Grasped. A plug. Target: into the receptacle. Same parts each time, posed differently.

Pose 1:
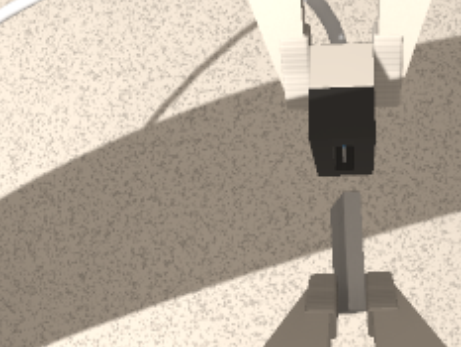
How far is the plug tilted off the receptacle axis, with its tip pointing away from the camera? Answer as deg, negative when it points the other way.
0

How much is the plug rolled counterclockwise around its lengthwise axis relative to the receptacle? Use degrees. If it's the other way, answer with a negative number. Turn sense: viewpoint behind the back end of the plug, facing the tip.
-13

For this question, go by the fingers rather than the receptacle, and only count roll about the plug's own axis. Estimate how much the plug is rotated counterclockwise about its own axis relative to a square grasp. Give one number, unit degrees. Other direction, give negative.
-13

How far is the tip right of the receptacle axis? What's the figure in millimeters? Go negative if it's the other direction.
-0.2
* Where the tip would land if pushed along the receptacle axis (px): (343, 171)

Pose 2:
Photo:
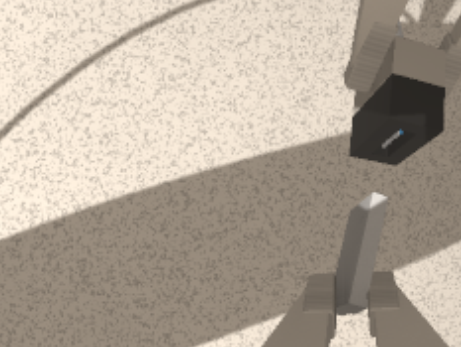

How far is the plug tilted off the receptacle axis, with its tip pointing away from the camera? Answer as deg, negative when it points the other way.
5

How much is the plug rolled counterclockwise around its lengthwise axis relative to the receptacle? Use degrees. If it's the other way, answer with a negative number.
1

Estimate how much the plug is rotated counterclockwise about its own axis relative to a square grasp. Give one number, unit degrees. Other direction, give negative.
-20

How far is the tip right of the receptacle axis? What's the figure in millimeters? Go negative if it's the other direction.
-5.6
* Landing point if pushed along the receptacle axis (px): (372, 147)

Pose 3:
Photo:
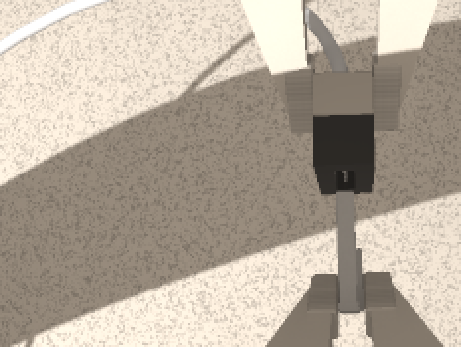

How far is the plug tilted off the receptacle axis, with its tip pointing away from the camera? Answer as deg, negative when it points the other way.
0

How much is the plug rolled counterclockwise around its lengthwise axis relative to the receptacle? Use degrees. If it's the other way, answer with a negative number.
0

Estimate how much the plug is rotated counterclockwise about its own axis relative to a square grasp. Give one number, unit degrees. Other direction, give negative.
0

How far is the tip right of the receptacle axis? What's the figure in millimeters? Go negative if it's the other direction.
0.0
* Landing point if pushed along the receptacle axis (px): (345, 180)

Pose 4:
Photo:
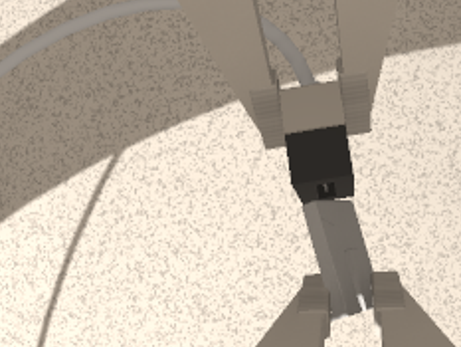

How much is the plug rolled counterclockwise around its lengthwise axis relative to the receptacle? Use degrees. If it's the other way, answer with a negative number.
31

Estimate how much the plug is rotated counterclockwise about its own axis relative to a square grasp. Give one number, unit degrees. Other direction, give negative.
31

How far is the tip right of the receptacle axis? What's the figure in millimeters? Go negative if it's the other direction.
0.1
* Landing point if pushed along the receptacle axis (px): (326, 189)

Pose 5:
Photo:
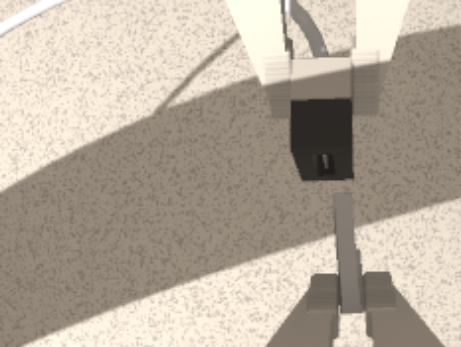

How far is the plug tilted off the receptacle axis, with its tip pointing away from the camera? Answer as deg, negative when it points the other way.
-3

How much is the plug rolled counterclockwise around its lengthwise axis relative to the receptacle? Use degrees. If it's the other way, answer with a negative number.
-3

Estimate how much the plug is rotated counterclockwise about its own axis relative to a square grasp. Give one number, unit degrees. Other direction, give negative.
-3

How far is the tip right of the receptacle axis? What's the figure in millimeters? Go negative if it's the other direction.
4.3
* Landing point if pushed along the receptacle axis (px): (340, 165)
